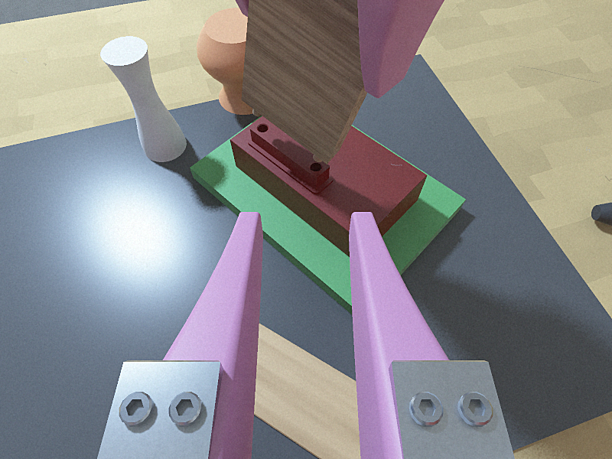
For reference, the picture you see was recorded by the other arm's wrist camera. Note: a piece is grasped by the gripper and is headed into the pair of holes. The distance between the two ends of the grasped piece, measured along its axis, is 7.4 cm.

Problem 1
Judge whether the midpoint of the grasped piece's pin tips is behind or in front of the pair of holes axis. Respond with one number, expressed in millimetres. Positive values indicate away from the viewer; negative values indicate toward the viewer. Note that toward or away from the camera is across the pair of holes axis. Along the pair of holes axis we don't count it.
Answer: 0

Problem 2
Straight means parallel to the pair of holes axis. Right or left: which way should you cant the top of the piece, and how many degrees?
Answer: Left, 11 degrees

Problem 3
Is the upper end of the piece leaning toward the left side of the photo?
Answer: No

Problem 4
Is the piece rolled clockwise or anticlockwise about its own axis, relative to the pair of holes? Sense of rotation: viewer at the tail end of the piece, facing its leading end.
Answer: anticlockwise

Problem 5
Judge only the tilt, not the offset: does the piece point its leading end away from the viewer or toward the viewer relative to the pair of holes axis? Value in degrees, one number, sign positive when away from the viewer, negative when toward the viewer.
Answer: 9

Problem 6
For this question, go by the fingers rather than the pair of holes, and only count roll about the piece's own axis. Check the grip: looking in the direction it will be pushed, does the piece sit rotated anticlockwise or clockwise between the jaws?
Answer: It sits rotated anticlockwise between the jaws.

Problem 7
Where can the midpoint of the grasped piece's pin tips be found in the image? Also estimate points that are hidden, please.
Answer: [287, 135]

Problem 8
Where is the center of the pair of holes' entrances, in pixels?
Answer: [288, 146]

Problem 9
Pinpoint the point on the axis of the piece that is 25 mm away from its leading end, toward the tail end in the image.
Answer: [297, 97]

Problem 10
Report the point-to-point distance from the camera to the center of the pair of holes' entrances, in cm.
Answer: 19.0 cm

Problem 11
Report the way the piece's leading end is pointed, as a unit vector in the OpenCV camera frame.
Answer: [-0.19, 0.37, 0.91]

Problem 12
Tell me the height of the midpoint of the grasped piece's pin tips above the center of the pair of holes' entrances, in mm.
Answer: 7

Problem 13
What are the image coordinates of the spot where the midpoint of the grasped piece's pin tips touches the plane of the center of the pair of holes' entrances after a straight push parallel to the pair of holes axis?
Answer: [288, 146]

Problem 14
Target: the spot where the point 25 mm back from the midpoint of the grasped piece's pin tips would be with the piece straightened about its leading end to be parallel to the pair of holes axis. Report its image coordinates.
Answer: [284, 89]
